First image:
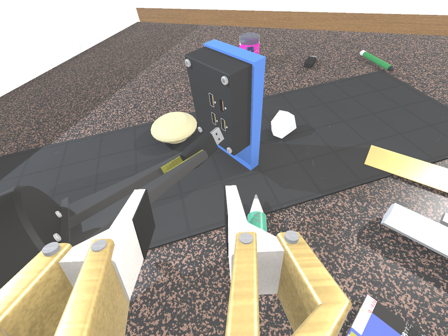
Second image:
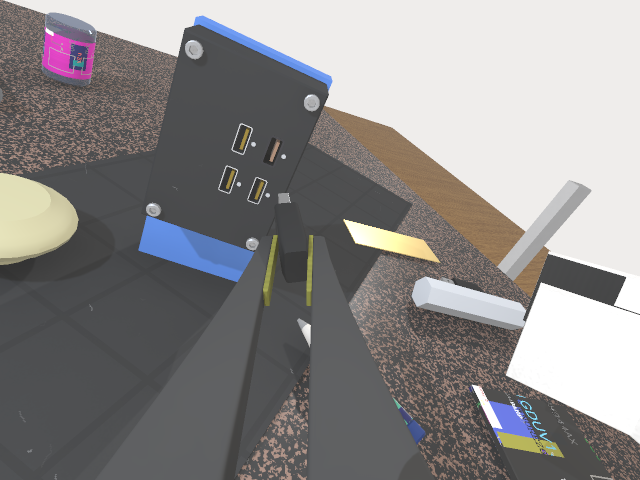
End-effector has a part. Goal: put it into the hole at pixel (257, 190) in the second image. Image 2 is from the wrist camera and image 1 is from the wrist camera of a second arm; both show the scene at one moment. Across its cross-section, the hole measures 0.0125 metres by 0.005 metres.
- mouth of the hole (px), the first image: [223, 124]
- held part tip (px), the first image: [220, 133]
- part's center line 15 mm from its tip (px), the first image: [209, 142]
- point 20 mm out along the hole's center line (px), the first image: [207, 134]
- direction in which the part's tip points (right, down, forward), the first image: [0.62, -0.62, 0.48]
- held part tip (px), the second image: [283, 204]
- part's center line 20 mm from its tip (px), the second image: [289, 230]
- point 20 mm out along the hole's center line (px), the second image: [252, 210]
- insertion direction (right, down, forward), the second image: [-0.03, -0.53, 0.85]
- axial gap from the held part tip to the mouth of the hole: 14.2 mm
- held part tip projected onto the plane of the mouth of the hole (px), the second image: [285, 191]
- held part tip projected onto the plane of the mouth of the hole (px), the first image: [231, 125]

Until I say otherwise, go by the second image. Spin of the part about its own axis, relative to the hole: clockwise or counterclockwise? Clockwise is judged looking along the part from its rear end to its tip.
counterclockwise

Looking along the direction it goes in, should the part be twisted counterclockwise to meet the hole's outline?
No.

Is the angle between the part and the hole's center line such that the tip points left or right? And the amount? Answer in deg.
left, 10°

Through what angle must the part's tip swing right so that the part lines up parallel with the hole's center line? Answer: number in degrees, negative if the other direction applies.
10

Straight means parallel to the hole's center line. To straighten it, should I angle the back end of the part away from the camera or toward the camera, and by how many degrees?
Toward the camera, 3 degrees

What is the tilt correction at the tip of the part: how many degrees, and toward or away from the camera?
3° away from the camera

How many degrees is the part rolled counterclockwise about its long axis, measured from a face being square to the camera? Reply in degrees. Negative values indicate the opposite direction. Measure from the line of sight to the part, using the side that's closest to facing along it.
-7
